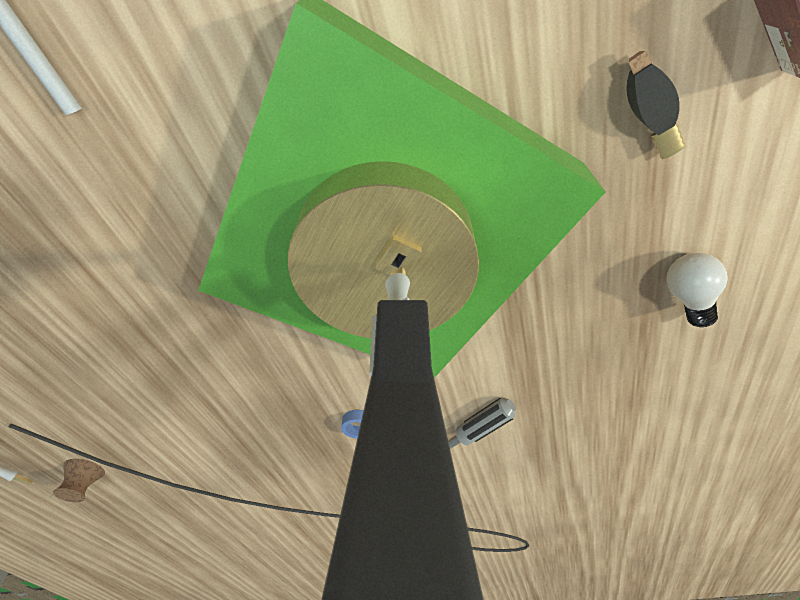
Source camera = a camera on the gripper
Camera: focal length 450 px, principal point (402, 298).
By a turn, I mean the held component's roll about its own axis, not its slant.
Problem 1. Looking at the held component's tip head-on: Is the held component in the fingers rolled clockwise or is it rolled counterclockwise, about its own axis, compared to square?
Clockwise

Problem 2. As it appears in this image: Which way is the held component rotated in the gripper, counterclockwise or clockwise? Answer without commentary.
Counterclockwise
